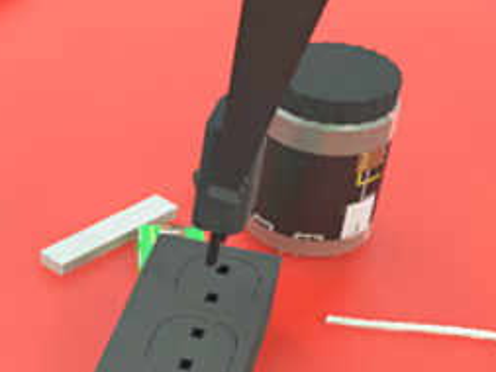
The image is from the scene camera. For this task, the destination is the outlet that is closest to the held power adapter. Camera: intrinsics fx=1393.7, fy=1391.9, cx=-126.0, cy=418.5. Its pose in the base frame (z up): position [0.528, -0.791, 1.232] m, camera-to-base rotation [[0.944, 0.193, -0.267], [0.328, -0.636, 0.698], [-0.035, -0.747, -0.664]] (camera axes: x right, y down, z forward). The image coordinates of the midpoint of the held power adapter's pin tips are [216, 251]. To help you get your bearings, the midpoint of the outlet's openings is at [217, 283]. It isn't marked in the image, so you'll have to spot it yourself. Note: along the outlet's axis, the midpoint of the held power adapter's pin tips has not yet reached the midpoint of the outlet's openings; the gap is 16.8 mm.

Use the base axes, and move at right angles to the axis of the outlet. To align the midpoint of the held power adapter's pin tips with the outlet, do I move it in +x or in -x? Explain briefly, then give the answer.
Move right ≈ 2.5 mm, along [1.00, 0.07, 0.00]
Move away from the camera ≈ 0.9 mm, along [-0.07, 1.00, 0.00]
x: 2.5 × 1.0 + 0.9 × -0.07 = 2.4 mm
=> +x
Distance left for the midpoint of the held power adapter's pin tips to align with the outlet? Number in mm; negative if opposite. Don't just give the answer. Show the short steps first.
Tip at [216, 251], outlet at [217, 283]
Gap along the axis ≈ 16.8 mm
Pushed straight in, it lands at [211, 283]
Its miss has a component of 5.8 px left
Scale that way ≈ 2.35 px/mm
Offset = 5.8 / 2.35 = 2.5 mm
=> -2.5
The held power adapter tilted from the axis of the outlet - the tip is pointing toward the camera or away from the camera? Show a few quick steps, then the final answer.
If it were straight, the held power adapter would be seen about 56° from end-on
It's seen about 62° from end-on
Its tail end leans 62 - 56 = 6° away from the camera, so its tip points toward the camera
=> toward
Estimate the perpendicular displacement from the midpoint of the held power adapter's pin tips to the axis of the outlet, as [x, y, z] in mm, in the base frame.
[2.4, 1.1, 0.0]
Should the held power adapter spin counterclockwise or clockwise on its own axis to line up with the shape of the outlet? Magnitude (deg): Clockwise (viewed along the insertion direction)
0°
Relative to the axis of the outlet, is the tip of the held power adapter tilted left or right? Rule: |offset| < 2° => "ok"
ok
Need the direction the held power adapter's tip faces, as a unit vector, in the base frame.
[0.00, -0.11, -0.99]
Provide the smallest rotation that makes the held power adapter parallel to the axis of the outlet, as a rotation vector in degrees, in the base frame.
[6, 0, 0]
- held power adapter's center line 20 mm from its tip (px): [223, 209]
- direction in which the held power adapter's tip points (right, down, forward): [0.00, 0.81, 0.59]
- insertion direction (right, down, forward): [0.04, 0.75, 0.66]
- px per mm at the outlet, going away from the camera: 1.3
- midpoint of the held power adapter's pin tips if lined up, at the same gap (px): [222, 251]
